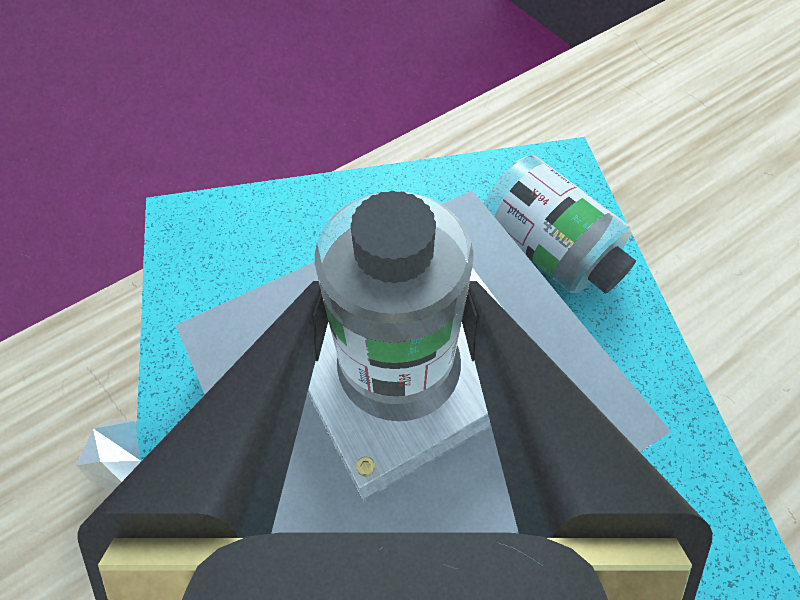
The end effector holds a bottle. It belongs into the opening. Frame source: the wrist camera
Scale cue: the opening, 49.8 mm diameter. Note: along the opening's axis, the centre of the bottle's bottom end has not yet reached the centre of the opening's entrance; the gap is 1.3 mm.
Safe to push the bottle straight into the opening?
Not yet. Shift the bottle 1.2 mm to the right and 4.2 mm toward the viewer. Then guide it straight in.
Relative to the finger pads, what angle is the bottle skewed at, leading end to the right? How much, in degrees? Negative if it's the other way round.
1
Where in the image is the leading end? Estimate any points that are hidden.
[396, 349]
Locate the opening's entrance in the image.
[398, 360]
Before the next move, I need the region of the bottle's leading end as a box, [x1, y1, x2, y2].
[343, 303, 449, 400]
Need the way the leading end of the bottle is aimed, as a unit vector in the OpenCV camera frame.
[0.01, 0.49, 0.87]
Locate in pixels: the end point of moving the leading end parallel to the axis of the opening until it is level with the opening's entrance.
[396, 351]
